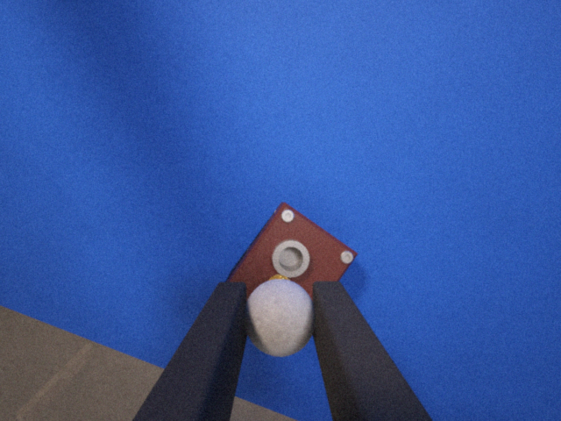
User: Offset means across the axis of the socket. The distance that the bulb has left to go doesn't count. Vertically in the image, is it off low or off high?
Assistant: Low
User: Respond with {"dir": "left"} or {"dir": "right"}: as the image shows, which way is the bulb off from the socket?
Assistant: {"dir": "left"}
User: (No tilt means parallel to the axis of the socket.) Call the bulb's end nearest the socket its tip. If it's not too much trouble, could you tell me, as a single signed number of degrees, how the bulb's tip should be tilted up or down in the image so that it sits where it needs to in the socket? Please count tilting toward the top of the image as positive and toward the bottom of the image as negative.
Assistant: -3.7°
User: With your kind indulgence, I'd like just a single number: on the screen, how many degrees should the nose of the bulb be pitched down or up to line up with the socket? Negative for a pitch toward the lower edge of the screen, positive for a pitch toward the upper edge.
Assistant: -3.7°
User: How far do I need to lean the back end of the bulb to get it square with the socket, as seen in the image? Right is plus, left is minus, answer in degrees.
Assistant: 3.4°
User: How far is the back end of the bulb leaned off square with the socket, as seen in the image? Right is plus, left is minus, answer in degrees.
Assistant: -3.4°
